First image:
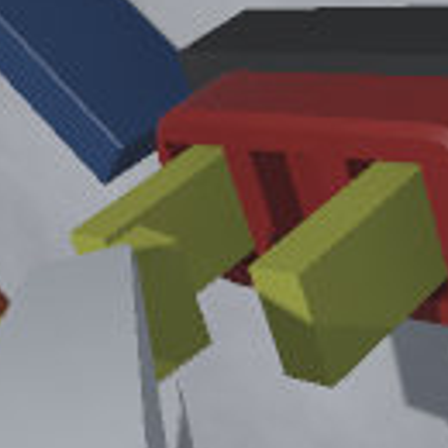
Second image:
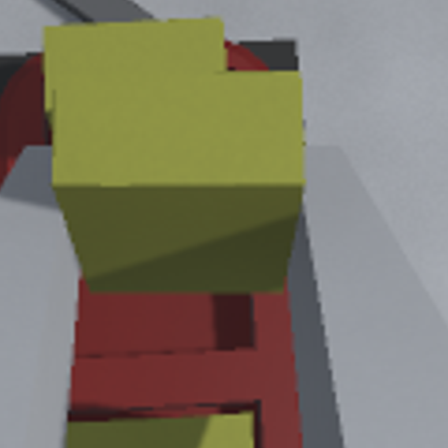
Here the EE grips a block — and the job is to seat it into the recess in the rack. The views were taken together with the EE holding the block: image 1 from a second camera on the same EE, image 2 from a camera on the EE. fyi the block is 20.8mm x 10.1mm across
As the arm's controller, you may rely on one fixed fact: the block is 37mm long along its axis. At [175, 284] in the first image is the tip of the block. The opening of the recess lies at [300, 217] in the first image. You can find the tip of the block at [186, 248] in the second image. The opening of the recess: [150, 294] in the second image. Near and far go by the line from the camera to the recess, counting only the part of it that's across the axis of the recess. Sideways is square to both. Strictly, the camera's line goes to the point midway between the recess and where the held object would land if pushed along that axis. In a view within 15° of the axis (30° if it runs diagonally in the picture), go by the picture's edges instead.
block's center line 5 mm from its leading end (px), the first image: [153, 300]
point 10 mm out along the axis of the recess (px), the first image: [265, 245]
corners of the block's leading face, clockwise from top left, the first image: [138, 224], [176, 238], [212, 343], [175, 326]
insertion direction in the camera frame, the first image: [0.69, -0.47, 0.55]
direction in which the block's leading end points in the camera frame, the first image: [0.75, -0.47, 0.46]
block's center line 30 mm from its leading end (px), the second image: [180, 157]
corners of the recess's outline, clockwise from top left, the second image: [47, 240], [248, 229], [256, 348], [52, 359]
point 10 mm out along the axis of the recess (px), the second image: [149, 284]
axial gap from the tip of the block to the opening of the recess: 30.2 mm
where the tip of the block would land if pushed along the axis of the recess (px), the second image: [185, 287]
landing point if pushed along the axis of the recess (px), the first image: [290, 194]
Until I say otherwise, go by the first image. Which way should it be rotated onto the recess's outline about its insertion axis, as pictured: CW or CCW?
CCW
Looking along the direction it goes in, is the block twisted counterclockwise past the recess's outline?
No.
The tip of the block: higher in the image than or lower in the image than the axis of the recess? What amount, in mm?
higher, 4.3 mm
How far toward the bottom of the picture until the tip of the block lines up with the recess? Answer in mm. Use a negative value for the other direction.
+4.3
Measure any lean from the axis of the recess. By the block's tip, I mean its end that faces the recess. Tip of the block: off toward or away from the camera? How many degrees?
Toward, 6°
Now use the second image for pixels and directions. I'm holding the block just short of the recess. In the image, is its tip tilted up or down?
Down
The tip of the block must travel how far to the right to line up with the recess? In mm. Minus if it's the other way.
-4.6
